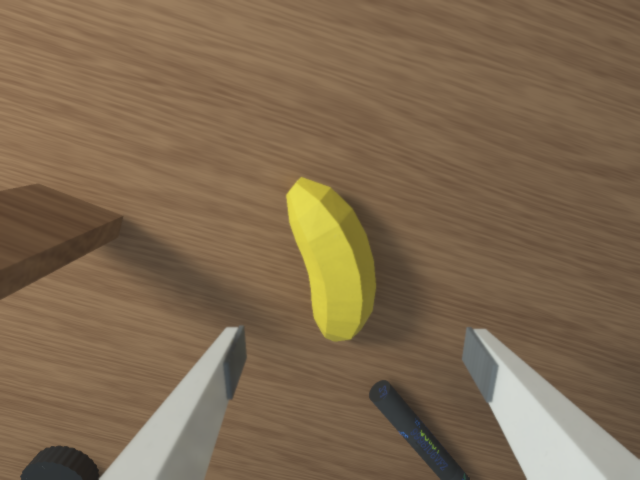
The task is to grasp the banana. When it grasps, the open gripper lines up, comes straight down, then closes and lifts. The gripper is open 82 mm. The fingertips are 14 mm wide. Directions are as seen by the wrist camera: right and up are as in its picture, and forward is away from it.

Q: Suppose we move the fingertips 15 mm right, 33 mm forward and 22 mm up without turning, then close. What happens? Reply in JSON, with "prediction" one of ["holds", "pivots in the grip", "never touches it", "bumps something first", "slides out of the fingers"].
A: {"prediction": "never touches it"}

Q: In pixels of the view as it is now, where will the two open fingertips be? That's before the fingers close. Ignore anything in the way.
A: (293, 274) and (467, 275)

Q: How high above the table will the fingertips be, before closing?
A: 36 mm

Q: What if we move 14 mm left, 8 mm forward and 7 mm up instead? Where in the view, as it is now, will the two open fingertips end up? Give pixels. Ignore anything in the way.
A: (214, 318) and (419, 319)

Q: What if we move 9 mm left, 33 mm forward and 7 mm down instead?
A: (241, 337) and (415, 338)

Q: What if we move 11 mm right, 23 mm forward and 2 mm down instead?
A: (282, 330) and (467, 332)

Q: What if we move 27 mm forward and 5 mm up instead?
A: (258, 312) and (439, 313)

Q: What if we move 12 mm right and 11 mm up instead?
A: (276, 312) and (495, 314)

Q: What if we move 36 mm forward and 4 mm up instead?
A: (261, 312) and (432, 313)

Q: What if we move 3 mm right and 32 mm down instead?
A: (253, 425) and (471, 428)

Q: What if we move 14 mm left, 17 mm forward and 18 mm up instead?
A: (222, 288) and (415, 289)
